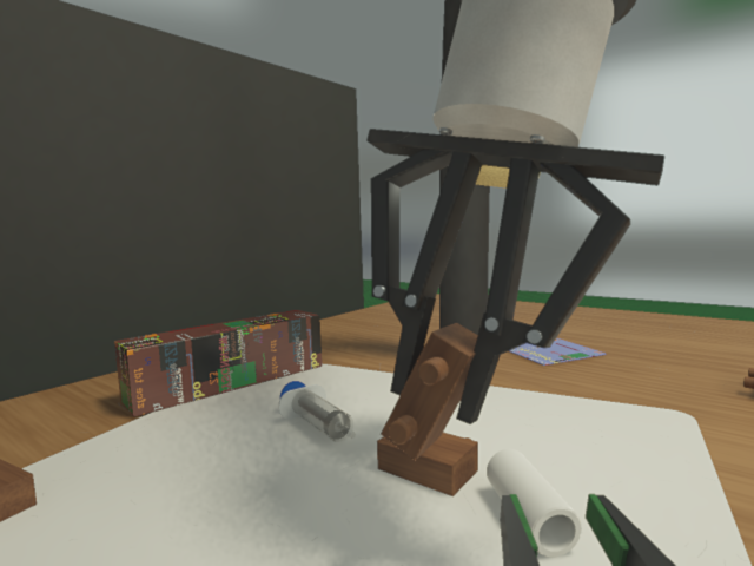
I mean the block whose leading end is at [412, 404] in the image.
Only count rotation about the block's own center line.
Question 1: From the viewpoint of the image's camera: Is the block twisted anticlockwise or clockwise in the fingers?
clockwise
